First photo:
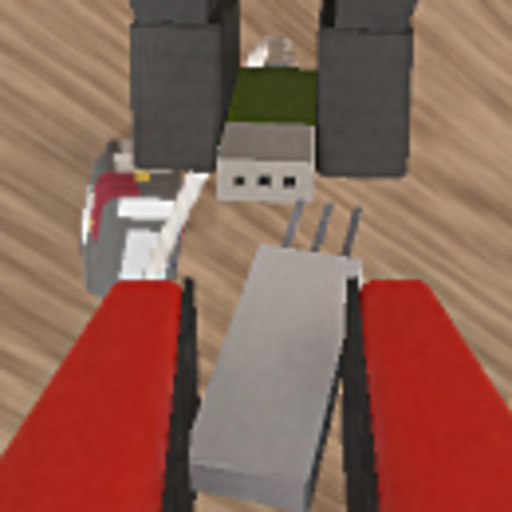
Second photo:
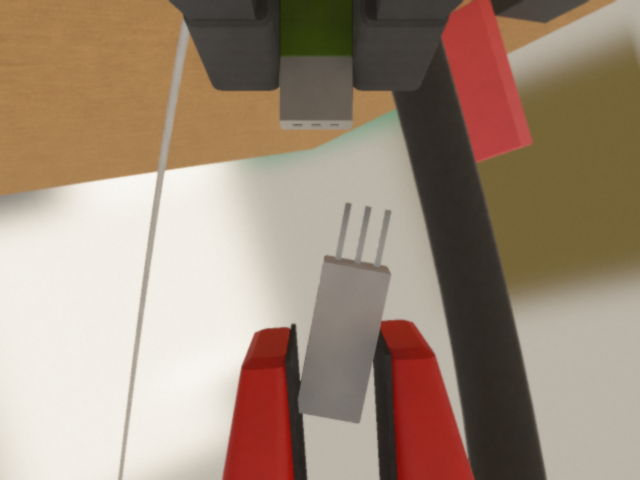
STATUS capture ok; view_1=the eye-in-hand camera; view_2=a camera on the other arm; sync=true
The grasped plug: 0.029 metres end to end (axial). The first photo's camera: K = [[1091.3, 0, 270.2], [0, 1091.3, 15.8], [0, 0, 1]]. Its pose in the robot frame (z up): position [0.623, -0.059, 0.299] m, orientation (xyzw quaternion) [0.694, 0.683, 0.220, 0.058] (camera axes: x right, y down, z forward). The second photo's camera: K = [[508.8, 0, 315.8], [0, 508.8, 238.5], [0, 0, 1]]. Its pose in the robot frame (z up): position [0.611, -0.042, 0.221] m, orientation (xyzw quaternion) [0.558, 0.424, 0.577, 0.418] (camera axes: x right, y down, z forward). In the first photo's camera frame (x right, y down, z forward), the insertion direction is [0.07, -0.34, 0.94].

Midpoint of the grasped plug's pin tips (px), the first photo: (329, 206)
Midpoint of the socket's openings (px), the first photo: (264, 181)
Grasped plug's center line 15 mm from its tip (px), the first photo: (291, 334)
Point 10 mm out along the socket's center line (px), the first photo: (256, 234)
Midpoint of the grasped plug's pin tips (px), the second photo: (368, 206)
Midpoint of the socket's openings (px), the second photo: (316, 125)
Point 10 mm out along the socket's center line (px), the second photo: (316, 198)
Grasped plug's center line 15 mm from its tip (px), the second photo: (346, 318)
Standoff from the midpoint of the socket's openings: 11 mm
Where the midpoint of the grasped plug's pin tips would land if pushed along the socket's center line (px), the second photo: (368, 116)
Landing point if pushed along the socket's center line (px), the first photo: (331, 146)

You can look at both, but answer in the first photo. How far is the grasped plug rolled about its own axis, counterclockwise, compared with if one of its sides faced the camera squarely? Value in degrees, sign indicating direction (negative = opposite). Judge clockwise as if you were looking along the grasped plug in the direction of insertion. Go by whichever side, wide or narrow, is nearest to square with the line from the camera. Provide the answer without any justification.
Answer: 13

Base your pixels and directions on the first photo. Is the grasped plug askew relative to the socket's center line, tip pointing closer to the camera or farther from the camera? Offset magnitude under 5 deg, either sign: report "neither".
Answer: Closer

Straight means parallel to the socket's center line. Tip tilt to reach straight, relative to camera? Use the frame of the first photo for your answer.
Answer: 12° away from the camera.

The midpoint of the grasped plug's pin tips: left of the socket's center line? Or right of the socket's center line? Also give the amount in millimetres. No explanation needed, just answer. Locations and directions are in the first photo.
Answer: 6 mm right

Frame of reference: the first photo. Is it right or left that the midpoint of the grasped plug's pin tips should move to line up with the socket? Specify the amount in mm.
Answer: 6 mm left

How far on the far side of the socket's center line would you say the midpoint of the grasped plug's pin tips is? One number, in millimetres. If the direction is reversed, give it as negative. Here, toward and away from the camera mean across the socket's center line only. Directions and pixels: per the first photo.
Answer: -5

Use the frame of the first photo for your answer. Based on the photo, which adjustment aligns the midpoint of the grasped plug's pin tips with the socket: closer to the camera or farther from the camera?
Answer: Farther

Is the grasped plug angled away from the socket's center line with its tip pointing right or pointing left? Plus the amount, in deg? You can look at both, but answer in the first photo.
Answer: 9 deg right

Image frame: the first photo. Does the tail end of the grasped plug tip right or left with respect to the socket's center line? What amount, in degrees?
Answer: 9 deg left

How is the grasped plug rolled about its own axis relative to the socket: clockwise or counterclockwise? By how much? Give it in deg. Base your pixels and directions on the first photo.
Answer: 1 deg counterclockwise

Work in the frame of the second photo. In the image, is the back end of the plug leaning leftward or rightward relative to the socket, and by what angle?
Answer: Leftward, 11°

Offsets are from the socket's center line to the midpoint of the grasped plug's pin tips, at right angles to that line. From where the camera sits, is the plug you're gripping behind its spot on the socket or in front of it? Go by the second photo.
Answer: In front

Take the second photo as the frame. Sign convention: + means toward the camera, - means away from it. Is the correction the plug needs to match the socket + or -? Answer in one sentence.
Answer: The correction is -.
